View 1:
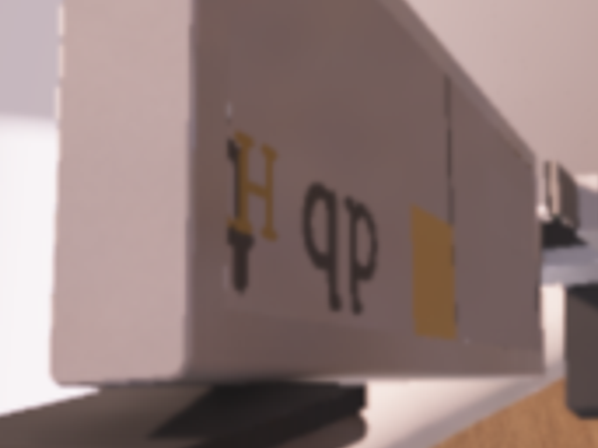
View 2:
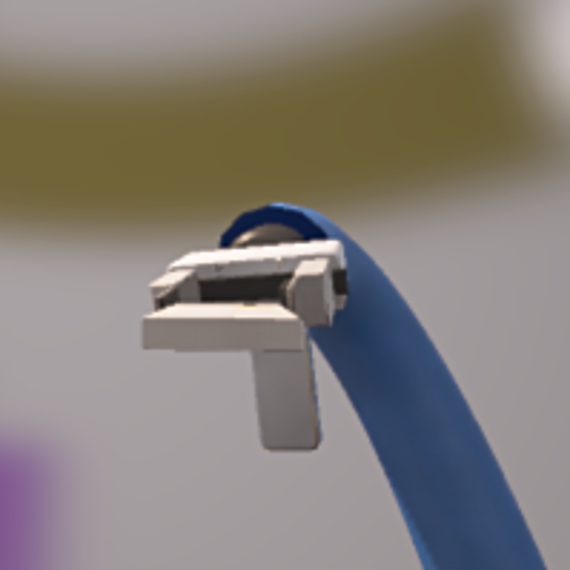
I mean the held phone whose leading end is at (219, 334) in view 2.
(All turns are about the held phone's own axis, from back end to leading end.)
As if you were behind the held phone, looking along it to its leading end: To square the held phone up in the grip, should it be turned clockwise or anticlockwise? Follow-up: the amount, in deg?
Clockwise, 4 degrees
